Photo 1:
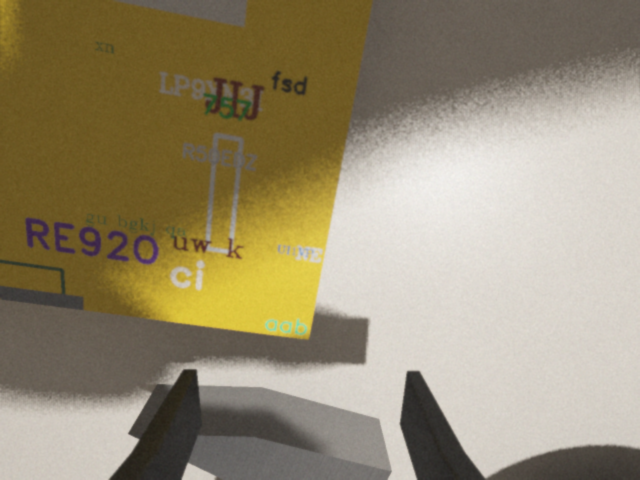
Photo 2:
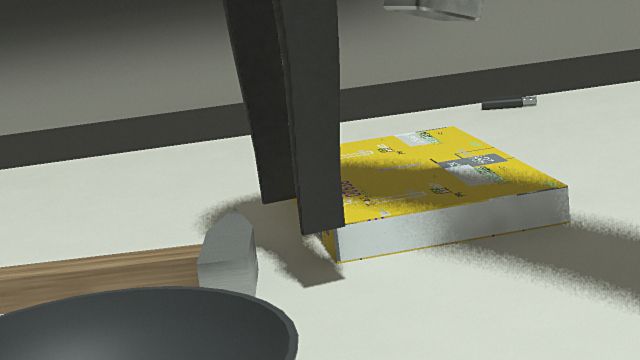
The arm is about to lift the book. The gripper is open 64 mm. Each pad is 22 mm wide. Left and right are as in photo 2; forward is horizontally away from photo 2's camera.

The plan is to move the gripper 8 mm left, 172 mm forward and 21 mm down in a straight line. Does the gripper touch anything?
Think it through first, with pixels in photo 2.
Path of the gripper's tip: (301, 214) to (298, 175)
Height above the table: 30 mm to 9 mm
After 73 mm, a finger hits the book at (337, 204).
Answer: Yes
